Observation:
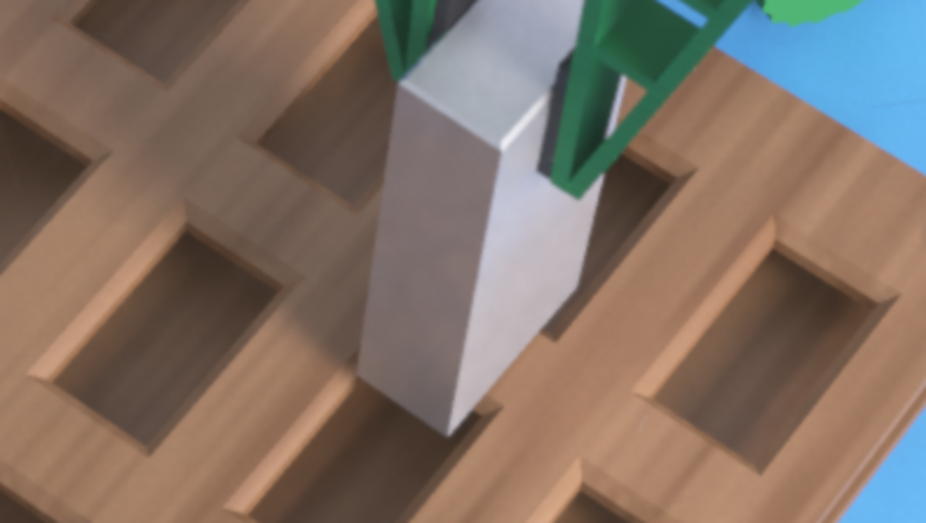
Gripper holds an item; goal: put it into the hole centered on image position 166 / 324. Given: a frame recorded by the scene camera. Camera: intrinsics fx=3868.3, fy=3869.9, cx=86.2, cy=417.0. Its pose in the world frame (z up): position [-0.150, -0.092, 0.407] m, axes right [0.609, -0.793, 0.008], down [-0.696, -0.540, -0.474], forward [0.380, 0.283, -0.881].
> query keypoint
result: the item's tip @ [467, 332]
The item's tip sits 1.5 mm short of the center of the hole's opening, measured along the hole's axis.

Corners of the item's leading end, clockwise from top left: [487, 234], [569, 289], [445, 433], [362, 376]
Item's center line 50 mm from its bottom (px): [511, 97]
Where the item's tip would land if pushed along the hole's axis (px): [465, 339]
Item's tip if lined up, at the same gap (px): [167, 318]
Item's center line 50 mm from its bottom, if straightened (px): [511, 97]
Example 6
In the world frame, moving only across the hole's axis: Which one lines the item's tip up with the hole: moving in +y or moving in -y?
+y
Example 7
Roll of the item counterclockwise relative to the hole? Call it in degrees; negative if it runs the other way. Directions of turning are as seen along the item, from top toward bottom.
-1
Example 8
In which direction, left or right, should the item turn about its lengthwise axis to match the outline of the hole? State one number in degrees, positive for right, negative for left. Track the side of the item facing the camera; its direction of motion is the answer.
1
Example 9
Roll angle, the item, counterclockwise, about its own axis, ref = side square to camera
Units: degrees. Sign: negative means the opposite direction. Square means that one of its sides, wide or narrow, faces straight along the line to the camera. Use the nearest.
-27
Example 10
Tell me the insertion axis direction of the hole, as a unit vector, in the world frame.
[0.00, 0.00, -1.00]
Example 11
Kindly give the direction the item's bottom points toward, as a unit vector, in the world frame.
[0.00, 0.00, -1.00]
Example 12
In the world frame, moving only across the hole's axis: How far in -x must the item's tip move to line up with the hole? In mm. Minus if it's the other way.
19.8
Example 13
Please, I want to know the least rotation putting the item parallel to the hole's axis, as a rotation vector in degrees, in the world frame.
[0, 0, 0]
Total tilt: 0°
